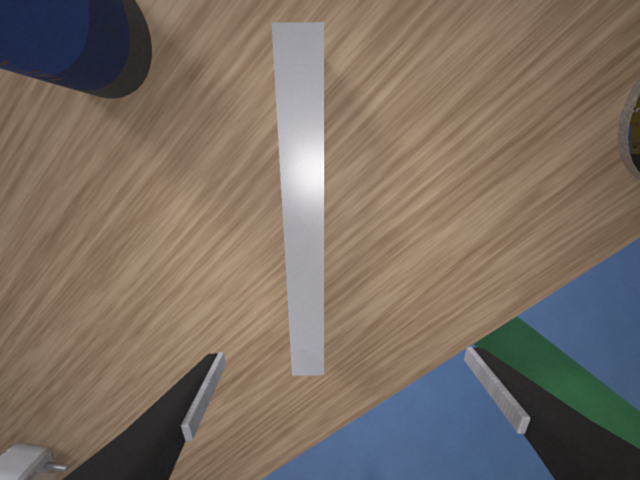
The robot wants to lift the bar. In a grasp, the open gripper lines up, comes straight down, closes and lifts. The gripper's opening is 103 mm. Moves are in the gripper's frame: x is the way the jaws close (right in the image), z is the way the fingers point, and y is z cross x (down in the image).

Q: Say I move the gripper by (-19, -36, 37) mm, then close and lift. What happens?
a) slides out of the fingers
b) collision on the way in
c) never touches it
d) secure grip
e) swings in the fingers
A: d

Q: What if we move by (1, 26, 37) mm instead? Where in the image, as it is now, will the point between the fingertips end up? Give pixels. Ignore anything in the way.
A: (340, 341)

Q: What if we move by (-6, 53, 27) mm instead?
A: (329, 389)

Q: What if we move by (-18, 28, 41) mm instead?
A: (309, 340)

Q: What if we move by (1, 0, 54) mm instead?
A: (337, 290)

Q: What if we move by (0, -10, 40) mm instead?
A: (337, 288)

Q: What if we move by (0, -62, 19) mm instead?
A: (342, 204)
